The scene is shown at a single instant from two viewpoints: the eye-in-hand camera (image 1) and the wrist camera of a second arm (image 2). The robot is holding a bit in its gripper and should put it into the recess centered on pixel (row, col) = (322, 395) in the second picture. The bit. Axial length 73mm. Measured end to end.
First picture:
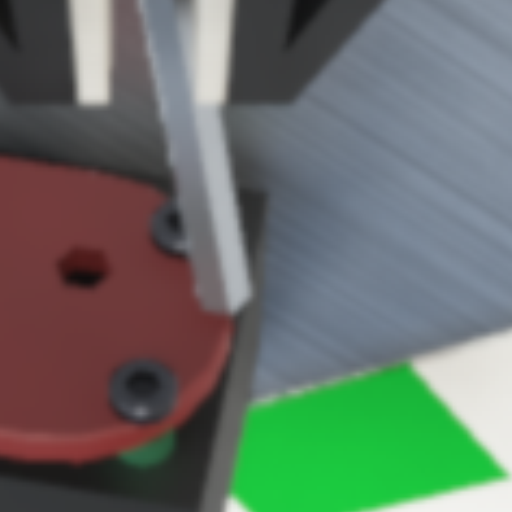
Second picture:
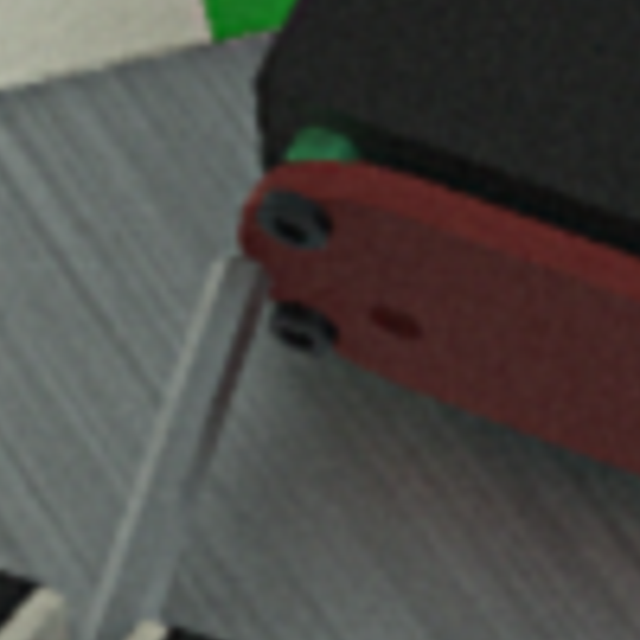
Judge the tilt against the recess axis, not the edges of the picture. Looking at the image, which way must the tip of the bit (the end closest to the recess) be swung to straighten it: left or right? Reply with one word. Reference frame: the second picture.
right

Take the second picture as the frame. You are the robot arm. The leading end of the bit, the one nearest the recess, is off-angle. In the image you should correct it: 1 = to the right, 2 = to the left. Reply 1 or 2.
1

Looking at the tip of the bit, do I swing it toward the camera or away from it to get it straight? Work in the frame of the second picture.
Toward

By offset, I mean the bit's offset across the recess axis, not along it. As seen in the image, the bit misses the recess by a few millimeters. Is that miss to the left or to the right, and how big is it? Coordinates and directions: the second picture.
To the left, 11.6 mm

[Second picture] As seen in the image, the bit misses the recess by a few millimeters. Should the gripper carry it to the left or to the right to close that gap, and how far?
To the right, 11.6 mm

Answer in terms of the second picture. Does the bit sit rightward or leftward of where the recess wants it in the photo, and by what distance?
Leftward, 11.6 mm
